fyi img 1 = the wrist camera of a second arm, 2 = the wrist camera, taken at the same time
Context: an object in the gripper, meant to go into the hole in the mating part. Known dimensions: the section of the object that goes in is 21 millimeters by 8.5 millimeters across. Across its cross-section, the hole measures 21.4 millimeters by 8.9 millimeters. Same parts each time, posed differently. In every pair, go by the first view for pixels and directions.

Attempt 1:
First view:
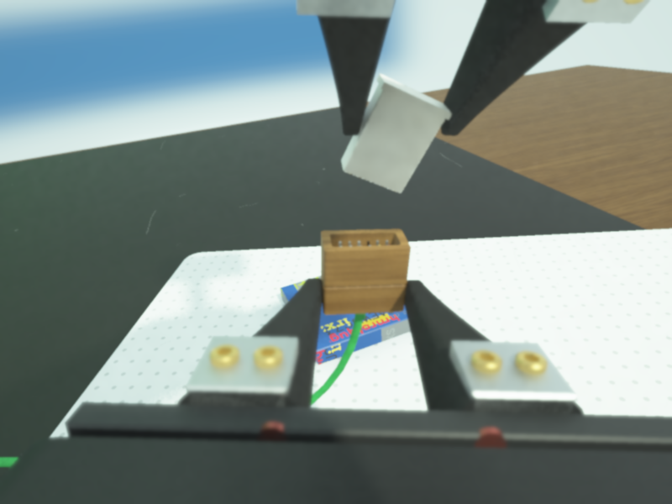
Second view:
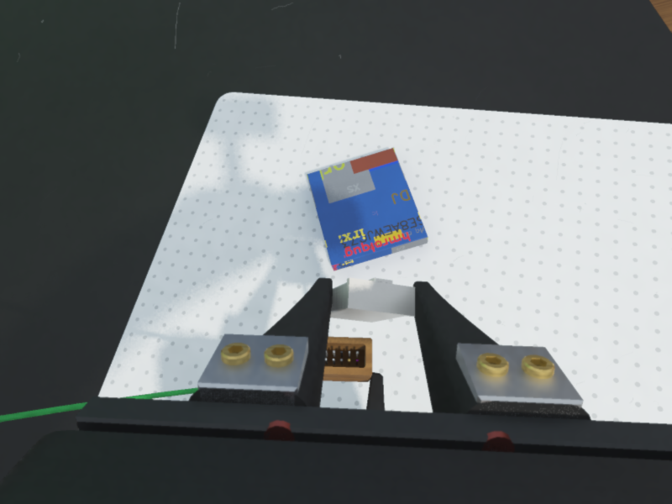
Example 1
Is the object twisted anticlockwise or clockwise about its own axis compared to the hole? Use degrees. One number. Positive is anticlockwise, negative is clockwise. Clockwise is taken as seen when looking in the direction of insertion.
-1
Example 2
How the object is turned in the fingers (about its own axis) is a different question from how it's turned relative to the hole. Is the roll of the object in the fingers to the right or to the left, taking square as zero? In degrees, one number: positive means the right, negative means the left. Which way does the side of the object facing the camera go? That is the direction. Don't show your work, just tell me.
-2
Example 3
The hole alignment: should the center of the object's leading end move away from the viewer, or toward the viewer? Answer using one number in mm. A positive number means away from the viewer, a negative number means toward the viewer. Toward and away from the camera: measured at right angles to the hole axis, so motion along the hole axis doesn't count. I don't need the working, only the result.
-14.6
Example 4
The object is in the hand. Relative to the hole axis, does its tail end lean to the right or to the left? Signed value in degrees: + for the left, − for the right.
-23
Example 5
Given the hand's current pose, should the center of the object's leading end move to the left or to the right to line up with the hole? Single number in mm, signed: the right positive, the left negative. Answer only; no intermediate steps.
-0.7
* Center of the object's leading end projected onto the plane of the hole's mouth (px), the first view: (368, 220)

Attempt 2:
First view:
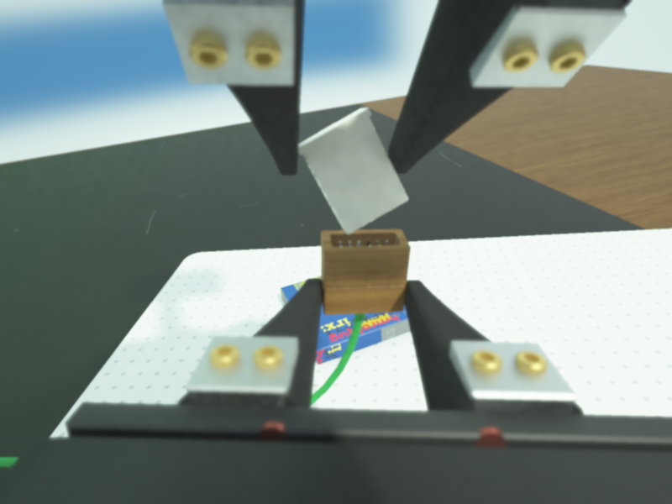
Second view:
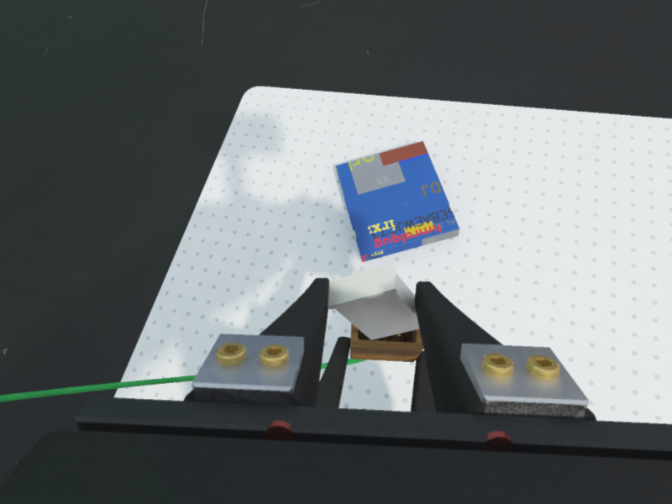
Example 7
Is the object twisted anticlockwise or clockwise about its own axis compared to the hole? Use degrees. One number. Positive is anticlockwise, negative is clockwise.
7
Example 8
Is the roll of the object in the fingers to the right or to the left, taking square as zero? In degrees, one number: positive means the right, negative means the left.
3
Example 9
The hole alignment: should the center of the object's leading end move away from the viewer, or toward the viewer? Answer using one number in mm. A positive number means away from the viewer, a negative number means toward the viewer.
-0.7
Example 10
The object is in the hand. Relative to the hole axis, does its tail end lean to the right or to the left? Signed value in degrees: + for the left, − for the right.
30
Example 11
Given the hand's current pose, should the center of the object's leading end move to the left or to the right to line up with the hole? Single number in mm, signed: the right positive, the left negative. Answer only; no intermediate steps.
-2.7
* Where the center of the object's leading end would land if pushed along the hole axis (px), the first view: (373, 238)

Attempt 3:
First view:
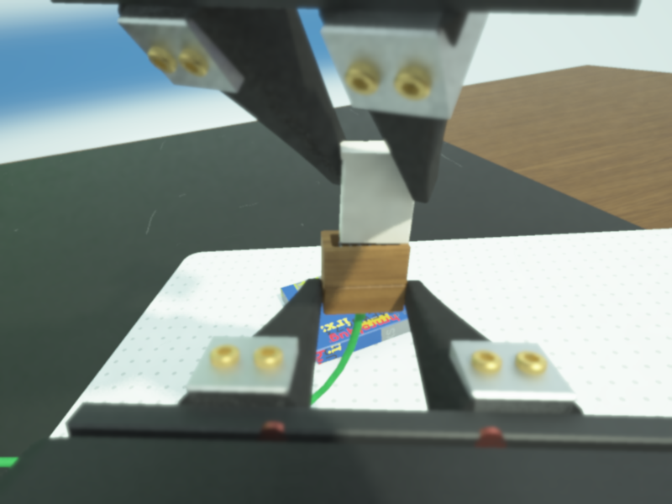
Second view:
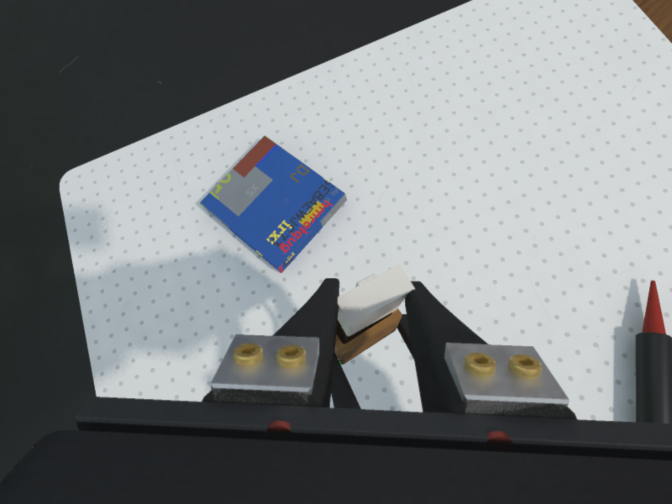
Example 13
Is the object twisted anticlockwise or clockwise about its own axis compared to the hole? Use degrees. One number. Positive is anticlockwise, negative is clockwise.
-3
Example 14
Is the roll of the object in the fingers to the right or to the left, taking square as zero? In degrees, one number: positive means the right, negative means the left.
32
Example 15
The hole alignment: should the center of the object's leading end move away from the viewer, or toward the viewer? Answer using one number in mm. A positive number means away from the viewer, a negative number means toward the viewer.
-1.3
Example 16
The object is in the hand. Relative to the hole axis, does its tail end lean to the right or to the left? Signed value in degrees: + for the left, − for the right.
-1
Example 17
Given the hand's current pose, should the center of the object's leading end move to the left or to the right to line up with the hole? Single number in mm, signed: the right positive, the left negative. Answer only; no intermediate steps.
-2.6
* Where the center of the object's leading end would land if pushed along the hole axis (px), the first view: (373, 238)

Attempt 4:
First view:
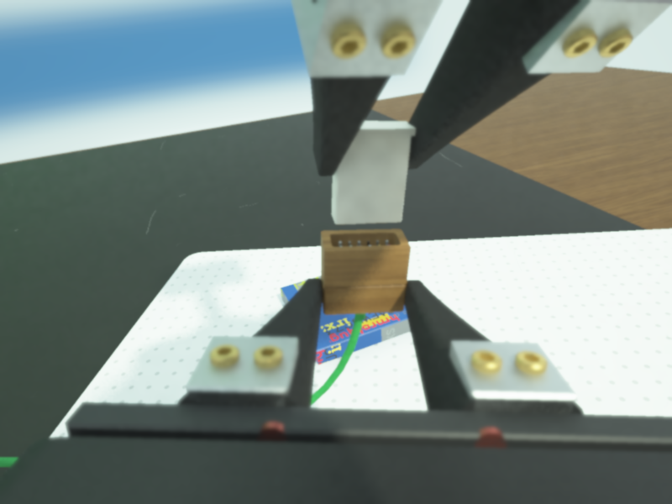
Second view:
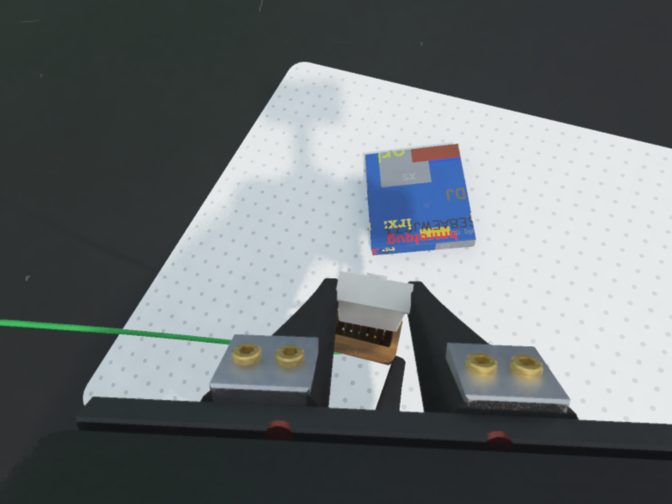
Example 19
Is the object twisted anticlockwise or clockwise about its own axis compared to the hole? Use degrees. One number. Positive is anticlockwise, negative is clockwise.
3
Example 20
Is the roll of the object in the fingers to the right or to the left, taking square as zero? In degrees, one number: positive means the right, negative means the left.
-9
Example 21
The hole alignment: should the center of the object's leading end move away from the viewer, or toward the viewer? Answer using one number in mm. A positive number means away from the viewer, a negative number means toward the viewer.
-4.2
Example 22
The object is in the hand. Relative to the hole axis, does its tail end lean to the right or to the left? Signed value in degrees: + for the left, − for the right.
0
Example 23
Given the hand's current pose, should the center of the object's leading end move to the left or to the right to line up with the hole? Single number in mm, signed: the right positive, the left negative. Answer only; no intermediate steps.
0.0
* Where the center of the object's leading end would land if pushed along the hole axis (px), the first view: (365, 233)

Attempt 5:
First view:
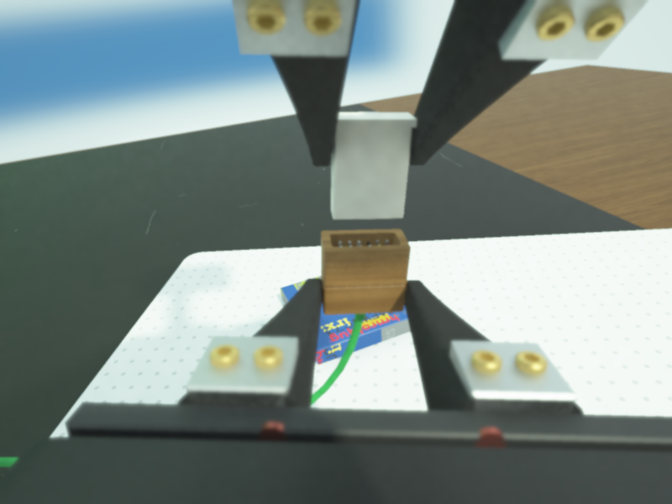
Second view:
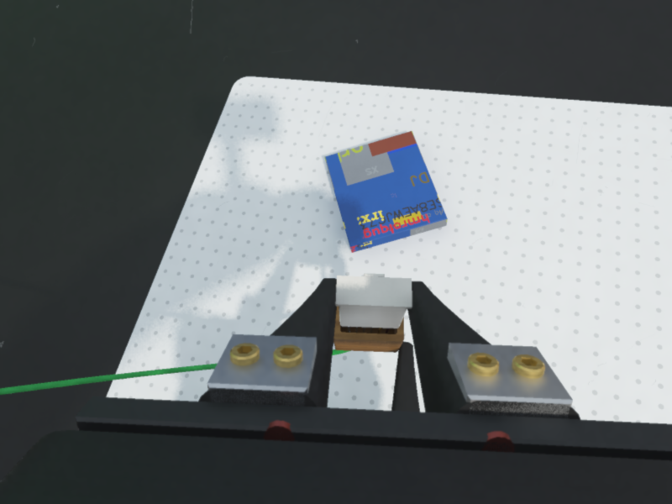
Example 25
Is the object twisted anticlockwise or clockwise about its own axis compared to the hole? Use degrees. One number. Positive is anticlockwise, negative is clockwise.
0
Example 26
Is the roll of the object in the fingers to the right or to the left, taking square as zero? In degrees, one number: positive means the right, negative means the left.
0
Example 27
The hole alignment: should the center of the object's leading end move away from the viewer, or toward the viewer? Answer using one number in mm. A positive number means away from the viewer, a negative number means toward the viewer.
0.0
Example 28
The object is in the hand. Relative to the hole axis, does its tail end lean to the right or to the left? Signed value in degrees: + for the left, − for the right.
0
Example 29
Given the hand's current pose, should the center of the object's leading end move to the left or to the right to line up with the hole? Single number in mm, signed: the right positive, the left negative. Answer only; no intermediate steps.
0.0
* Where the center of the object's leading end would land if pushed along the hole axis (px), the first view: (364, 239)
